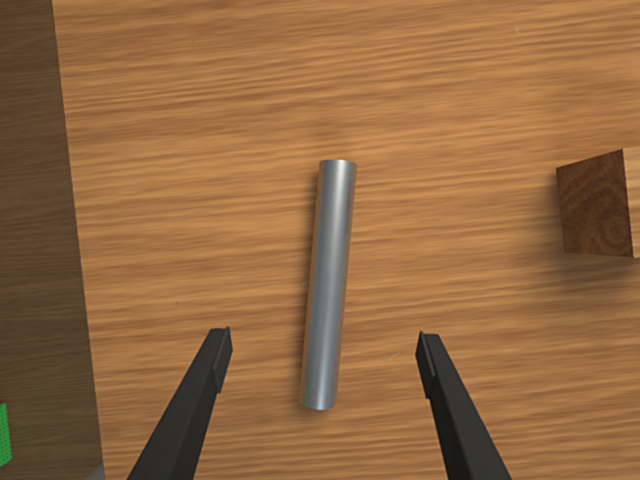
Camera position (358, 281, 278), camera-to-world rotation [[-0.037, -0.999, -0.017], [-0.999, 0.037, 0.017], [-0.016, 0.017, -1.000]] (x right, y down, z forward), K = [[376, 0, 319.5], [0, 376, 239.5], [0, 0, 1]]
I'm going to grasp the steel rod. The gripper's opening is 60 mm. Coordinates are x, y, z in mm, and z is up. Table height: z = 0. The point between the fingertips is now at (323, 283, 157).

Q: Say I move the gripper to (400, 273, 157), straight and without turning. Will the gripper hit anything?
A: No.
